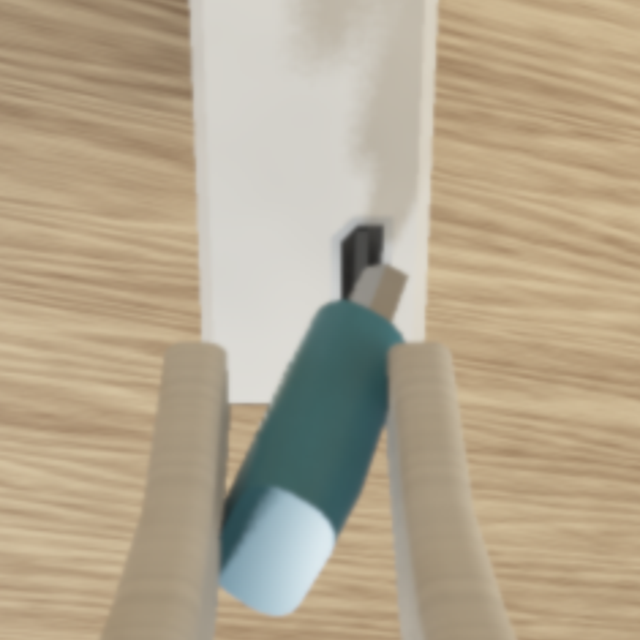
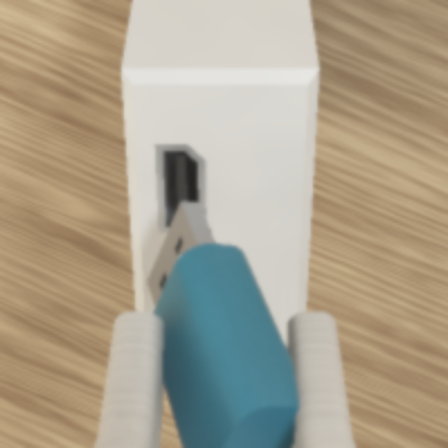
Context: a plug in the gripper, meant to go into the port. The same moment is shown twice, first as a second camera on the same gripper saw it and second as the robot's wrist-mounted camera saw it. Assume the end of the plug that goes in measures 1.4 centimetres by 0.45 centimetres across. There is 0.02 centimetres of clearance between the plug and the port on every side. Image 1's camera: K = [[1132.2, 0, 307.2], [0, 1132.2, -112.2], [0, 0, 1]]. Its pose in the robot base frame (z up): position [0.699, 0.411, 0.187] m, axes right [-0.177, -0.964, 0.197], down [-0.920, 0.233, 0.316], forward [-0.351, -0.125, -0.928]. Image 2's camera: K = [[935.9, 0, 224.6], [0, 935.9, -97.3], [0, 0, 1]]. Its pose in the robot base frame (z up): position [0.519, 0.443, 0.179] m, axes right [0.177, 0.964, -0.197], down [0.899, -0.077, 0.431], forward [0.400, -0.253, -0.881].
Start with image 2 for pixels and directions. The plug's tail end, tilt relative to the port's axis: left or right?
right
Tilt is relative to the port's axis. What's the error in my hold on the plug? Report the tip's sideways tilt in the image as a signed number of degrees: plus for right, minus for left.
-18°
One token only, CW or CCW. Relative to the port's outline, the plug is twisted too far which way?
CW
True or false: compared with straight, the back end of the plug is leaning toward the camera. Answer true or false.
true
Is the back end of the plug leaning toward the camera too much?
Yes
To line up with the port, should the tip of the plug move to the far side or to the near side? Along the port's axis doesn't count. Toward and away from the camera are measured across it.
near side
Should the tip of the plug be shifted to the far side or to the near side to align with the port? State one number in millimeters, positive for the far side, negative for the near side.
-2
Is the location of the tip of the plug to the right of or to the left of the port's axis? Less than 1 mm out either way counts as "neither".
neither
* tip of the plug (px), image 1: [366, 308]
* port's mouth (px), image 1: [361, 276]
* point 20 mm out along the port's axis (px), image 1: [370, 404]
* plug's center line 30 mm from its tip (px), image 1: [277, 532]
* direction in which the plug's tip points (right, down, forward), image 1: [0.30, -0.31, 0.90]
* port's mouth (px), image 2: [181, 189]
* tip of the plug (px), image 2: [177, 241]
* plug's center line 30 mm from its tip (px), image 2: [248, 437]
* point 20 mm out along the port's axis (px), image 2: [174, 303]
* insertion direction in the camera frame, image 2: [0.00, -0.44, 0.90]
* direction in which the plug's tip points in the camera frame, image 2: [-0.30, -0.41, 0.86]
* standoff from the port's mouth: 8 mm
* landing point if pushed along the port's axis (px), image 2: [180, 199]
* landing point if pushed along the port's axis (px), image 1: [363, 262]
